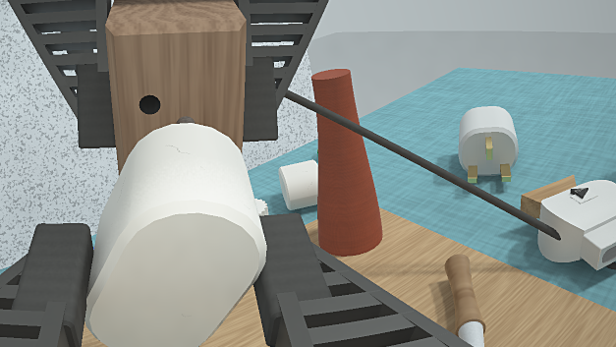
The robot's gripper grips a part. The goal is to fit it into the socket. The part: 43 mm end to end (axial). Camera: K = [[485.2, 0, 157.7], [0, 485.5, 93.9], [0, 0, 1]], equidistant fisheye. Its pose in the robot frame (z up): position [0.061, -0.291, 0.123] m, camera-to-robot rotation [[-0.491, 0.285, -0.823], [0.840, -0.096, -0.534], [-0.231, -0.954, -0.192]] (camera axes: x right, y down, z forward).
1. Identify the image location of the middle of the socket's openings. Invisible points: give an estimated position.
(151, 141)
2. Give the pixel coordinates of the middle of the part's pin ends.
(168, 157)
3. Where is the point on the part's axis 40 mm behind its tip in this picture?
(169, 284)
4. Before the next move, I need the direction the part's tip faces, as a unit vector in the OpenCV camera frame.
[0.01, -0.40, 0.91]
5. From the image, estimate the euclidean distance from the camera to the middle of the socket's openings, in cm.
11.5 cm
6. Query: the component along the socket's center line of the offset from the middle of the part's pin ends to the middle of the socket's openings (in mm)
5 mm
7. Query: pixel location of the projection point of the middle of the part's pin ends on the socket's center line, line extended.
(151, 151)
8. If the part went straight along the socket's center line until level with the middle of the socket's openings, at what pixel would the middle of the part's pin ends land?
(168, 147)
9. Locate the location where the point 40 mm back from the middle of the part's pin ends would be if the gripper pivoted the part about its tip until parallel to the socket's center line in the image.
(174, 284)
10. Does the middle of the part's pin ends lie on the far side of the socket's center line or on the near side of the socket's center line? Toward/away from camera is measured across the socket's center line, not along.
Far side
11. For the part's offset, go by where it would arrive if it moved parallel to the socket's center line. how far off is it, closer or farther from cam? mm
farther, 2 mm
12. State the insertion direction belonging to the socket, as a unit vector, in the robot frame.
[-0.86, -0.46, 0.21]
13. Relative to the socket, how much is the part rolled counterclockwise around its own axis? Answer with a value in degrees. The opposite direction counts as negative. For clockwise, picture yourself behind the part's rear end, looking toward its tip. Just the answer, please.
-25
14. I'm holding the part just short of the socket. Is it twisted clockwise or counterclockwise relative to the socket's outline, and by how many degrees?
Clockwise, 25 degrees.
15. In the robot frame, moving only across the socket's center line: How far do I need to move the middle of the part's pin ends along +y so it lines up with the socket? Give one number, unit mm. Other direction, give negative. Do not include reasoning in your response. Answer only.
-3
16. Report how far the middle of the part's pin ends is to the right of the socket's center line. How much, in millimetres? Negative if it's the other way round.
4
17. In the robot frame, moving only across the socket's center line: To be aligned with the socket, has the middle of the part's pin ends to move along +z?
Yes
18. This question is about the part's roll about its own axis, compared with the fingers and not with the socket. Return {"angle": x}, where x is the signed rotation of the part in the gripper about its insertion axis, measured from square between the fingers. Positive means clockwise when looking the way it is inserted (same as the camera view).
{"angle": 25}
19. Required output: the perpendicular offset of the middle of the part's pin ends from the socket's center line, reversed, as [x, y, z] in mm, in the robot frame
[2.0, -2.7, 2.6]
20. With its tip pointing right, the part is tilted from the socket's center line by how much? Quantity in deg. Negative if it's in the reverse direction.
1
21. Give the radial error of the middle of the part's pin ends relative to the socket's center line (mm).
4 mm
